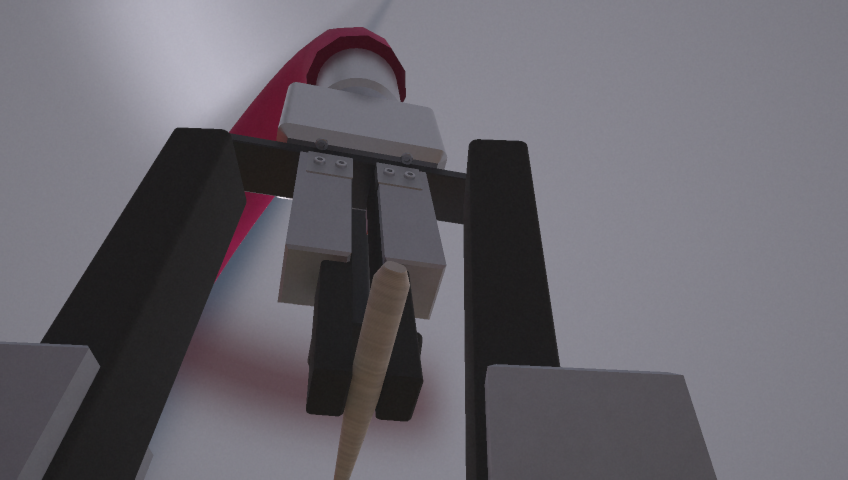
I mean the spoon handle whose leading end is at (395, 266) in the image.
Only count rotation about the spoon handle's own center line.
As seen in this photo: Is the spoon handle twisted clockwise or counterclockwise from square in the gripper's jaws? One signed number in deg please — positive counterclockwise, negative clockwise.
-22
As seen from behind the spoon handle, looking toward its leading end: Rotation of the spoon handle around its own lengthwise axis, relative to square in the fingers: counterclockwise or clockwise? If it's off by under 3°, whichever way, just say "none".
counterclockwise
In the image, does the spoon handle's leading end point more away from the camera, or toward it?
toward
